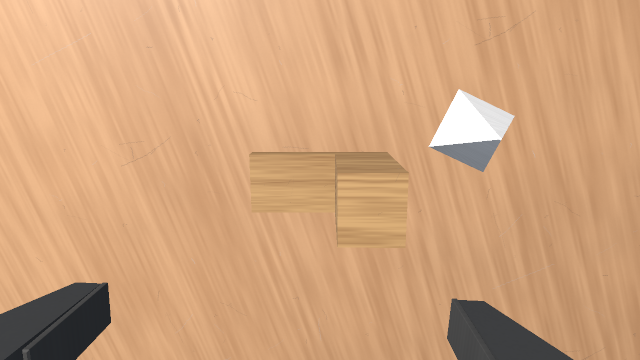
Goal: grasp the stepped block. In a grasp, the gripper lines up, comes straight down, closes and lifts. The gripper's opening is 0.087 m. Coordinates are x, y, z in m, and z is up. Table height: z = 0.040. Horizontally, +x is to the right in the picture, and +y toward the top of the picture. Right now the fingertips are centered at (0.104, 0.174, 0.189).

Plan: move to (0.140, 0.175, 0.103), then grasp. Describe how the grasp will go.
It's held firmly, and lifts cleanly.

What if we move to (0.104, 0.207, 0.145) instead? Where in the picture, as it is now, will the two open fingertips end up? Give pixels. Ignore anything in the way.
(168, 149) and (416, 160)

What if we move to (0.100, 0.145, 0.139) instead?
(175, 303) and (393, 313)
